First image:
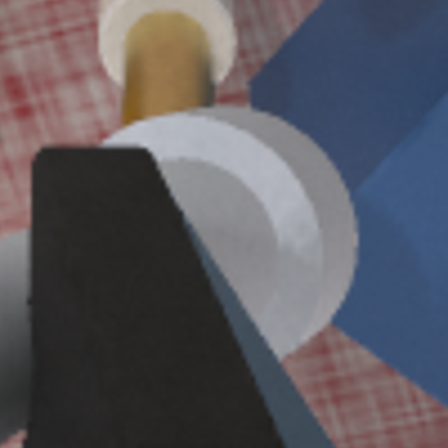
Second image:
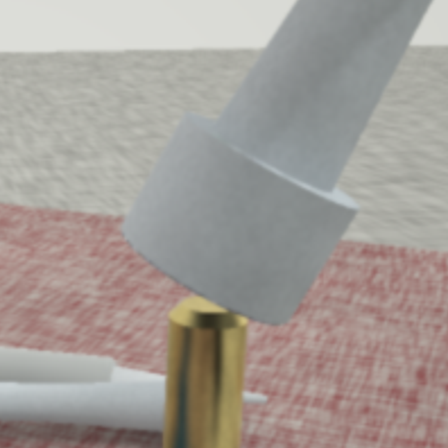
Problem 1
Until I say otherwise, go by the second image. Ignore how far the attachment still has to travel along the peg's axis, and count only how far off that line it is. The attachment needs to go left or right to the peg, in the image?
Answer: Right

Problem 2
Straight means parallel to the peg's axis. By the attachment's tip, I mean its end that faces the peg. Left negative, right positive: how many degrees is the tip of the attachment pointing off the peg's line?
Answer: -27°

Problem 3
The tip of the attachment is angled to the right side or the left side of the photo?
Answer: It is angled to the left side.

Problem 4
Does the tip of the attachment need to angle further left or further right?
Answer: Further right

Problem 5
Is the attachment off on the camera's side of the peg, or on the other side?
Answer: the camera's side

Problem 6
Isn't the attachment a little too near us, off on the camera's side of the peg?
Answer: Yes
